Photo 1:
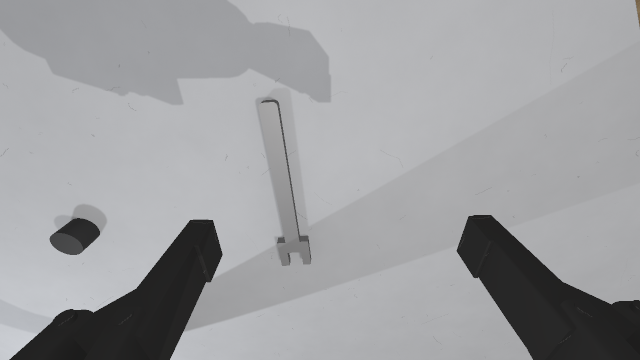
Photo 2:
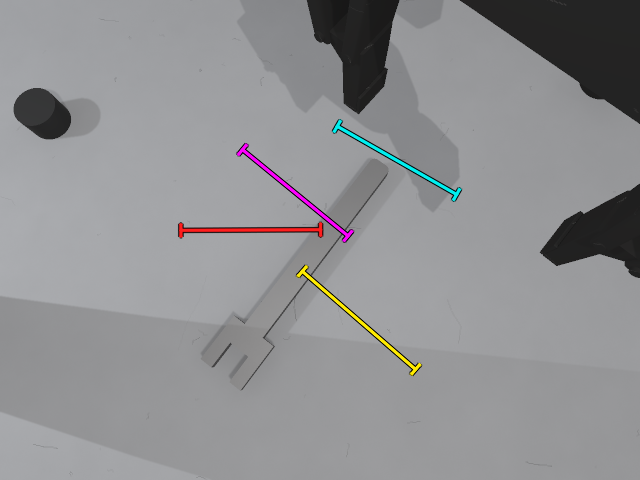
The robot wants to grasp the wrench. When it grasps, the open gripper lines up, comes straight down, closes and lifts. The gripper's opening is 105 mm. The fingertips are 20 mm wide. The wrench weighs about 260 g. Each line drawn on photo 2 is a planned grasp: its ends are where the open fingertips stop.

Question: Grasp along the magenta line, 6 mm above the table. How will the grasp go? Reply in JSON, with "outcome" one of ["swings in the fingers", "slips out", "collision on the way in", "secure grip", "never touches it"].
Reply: {"outcome": "secure grip"}

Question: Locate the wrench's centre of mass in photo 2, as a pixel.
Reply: [297, 274]
